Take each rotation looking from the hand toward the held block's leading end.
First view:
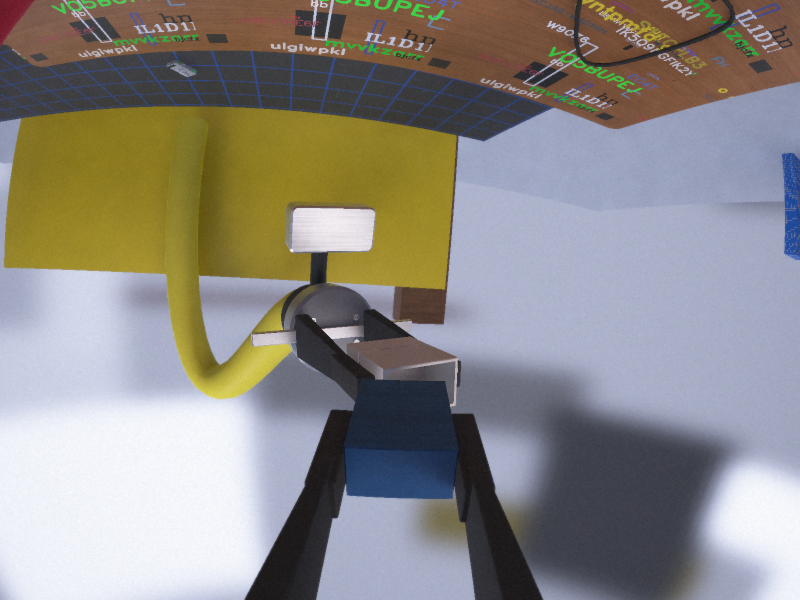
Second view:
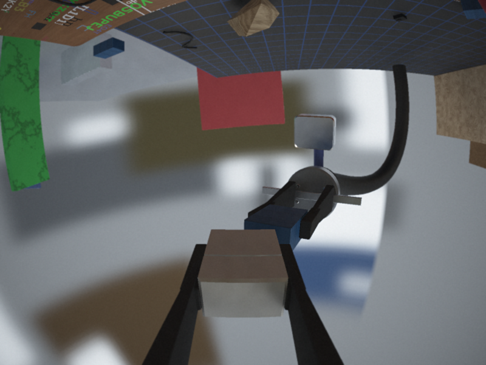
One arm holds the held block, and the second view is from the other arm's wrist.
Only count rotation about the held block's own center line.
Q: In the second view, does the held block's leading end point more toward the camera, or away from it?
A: toward
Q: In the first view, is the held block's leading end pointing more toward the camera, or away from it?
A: away
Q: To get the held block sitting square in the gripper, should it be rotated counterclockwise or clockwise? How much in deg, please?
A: 0 degrees
